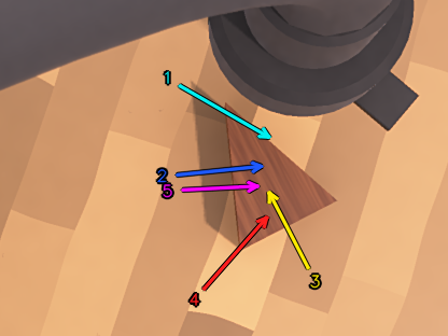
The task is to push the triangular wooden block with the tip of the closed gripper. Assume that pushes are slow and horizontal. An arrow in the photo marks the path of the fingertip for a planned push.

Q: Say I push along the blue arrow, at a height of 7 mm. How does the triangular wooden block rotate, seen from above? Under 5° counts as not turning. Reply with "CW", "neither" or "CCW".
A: CW
